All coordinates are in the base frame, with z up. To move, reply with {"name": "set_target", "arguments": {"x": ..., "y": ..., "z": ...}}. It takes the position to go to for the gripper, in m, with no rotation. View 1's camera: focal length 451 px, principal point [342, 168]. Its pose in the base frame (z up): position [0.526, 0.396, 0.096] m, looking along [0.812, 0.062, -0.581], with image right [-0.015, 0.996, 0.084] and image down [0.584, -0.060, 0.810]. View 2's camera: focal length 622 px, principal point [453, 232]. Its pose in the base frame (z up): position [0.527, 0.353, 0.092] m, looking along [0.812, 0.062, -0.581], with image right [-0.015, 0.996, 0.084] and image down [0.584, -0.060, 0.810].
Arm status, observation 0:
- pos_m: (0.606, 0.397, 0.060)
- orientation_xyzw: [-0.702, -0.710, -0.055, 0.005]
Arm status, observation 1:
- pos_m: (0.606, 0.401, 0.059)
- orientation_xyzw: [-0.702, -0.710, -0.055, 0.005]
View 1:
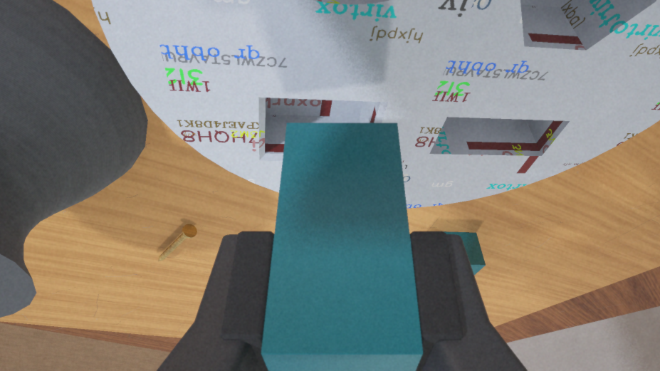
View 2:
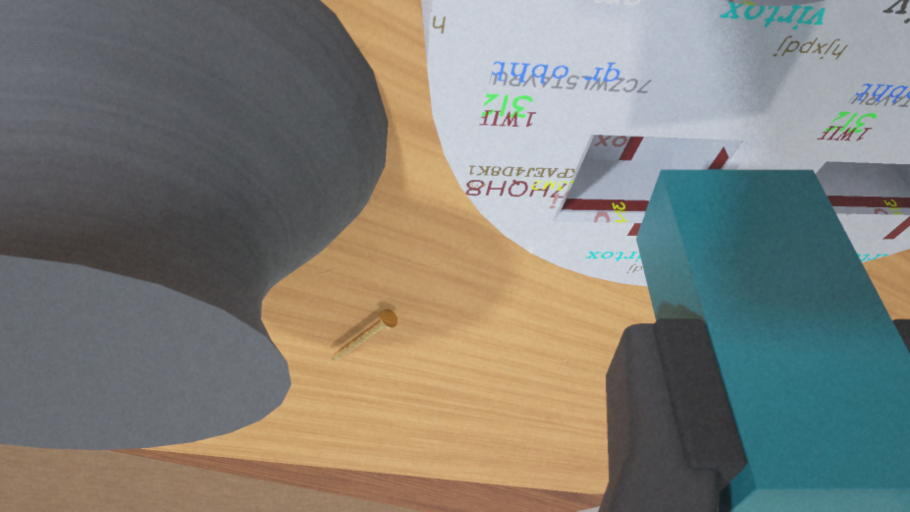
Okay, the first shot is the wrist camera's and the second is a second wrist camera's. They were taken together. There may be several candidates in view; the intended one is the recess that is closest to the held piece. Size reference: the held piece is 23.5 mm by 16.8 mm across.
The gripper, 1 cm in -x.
{"name": "set_target", "arguments": {"x": 0.596, "y": 0.401, "z": 0.059}}
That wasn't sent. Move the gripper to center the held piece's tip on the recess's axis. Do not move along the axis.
{"name": "set_target", "arguments": {"x": 0.617, "y": 0.396, "z": 0.059}}
